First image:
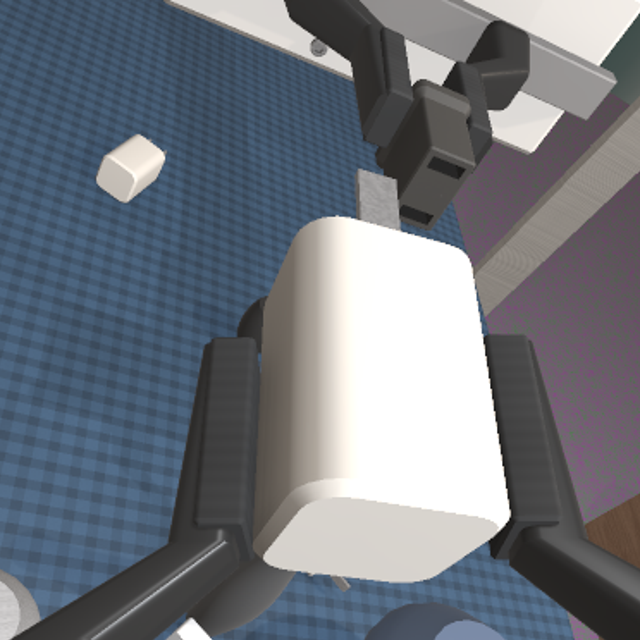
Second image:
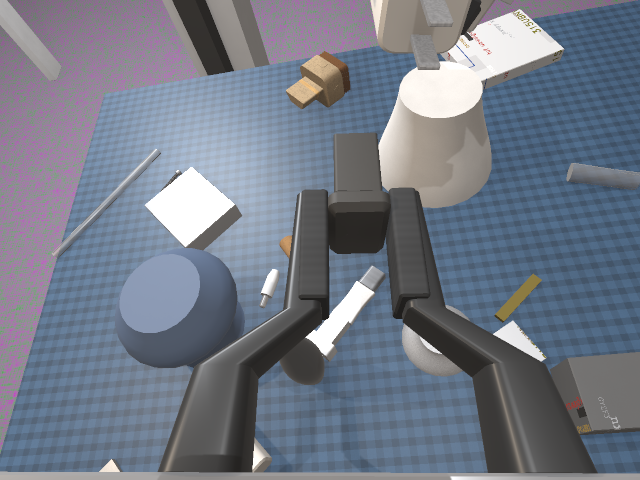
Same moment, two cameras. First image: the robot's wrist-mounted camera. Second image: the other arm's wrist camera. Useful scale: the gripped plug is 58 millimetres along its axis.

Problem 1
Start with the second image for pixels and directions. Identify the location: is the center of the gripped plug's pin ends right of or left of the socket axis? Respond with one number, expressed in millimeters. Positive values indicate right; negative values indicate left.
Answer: 25.1

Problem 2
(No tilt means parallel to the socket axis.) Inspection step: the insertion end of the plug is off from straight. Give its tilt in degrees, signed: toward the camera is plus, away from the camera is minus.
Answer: 3°

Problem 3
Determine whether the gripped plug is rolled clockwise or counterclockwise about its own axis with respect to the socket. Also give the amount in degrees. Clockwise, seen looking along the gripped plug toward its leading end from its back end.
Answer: 4 degrees counterclockwise

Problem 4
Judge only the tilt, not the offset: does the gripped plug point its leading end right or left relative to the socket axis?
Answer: Right

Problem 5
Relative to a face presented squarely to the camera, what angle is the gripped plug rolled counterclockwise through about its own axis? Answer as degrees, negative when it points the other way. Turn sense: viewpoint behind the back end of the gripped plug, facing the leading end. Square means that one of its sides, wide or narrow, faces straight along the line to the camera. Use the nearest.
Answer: 30

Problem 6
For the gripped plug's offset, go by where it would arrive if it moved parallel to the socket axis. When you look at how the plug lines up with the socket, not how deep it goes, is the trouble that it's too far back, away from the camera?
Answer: No

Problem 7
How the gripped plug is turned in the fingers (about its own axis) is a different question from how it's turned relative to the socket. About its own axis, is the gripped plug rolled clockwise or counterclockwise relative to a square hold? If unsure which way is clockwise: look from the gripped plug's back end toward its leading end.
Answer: Clockwise
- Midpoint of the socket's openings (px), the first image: [430, 192]
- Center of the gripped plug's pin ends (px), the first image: [359, 206]
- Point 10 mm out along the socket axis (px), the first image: [435, 223]
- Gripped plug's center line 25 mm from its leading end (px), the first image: [365, 327]
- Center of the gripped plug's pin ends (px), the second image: [435, 47]
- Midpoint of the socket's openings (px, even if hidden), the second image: [354, 157]
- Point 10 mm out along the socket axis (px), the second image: [352, 130]
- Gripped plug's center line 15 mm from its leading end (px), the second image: [426, 19]
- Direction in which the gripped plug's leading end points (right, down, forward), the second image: [0.02, 0.82, -0.57]
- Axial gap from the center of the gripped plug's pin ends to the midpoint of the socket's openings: 29.5 mm
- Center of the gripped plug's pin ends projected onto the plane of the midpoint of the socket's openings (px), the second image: [452, 123]
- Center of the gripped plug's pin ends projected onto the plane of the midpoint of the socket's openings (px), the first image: [353, 104]

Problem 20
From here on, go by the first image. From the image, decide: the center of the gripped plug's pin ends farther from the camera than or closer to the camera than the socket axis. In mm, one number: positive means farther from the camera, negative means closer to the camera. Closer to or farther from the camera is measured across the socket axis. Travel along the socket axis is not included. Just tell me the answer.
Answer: -22.4

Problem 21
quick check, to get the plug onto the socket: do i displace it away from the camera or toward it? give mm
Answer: away from the camera, 22.4 mm
